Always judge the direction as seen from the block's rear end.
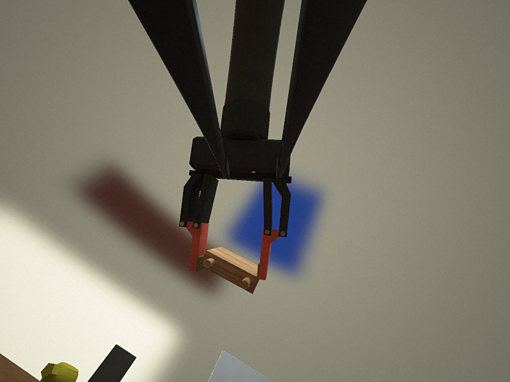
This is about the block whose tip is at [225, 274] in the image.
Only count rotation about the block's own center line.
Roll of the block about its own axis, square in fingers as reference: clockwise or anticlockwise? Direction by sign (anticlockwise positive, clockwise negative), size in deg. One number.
20
